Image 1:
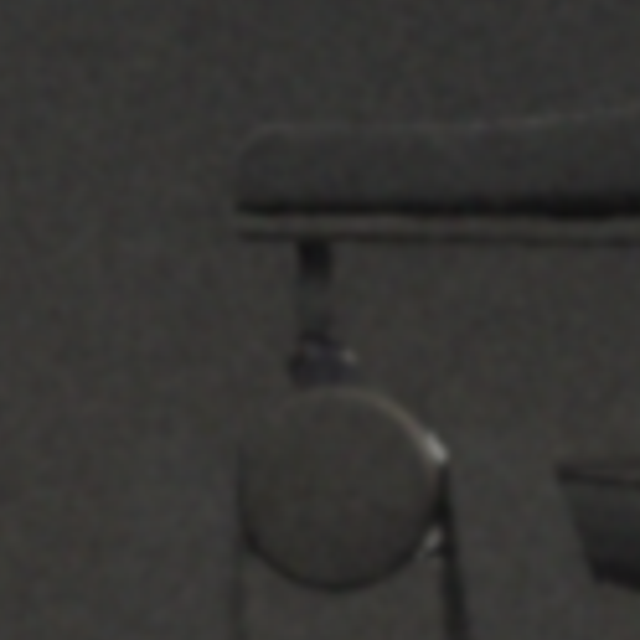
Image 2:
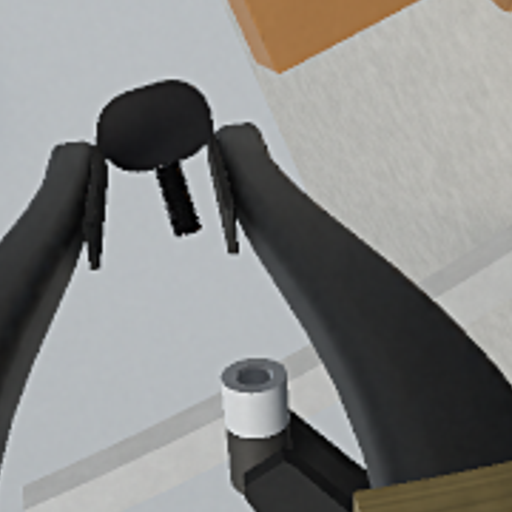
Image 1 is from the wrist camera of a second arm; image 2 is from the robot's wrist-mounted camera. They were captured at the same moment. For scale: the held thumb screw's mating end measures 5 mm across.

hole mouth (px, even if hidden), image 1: (362, 491)
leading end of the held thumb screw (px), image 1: (330, 379)
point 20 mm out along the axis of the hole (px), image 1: (379, 491)
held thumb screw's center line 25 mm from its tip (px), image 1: (300, 340)
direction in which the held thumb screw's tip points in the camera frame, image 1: [0.07, 0.14, -0.99]
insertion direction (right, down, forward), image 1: [-0.11, -0.06, -0.99]
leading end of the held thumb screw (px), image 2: (188, 232)
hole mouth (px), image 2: (253, 375)
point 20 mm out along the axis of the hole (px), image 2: (245, 274)
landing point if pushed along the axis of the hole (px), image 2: (202, 368)
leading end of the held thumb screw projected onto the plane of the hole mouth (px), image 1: (299, 358)
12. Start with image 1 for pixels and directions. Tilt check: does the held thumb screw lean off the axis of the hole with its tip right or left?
right
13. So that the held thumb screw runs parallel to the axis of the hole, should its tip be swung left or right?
left
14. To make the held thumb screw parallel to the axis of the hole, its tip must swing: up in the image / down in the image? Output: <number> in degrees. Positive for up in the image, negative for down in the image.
11
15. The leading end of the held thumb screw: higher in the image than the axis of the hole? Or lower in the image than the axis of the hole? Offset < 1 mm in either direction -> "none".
higher
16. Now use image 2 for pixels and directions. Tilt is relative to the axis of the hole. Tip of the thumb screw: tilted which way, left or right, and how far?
11° to the right
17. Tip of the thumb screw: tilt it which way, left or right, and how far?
11° to the left
